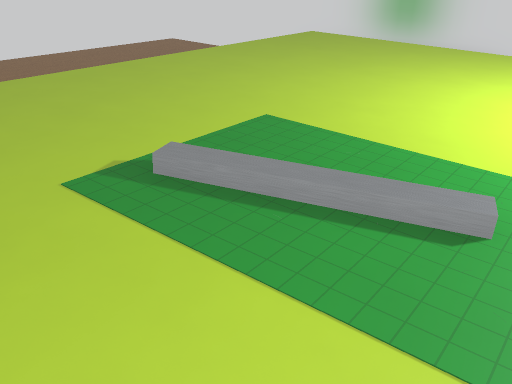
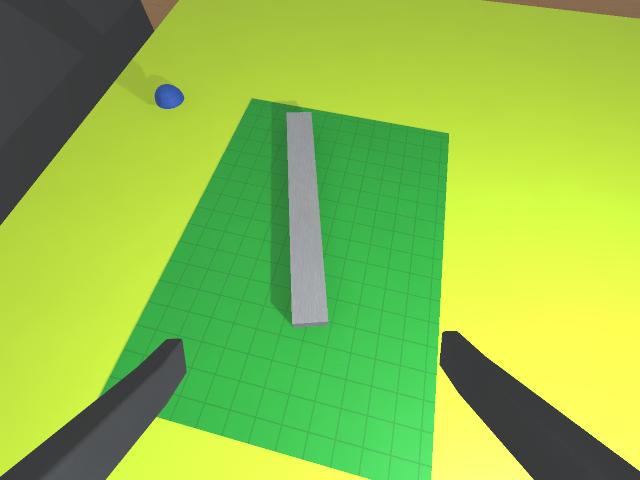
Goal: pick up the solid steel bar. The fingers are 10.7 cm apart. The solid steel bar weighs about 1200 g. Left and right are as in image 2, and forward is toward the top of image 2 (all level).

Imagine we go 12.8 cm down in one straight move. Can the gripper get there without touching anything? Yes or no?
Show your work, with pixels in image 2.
Path of the gripper's tip: [314, 352] to [314, 368]
Height above the table: 15.2 cm to 2.5 cm
Nothing is in the way.
Answer: Yes
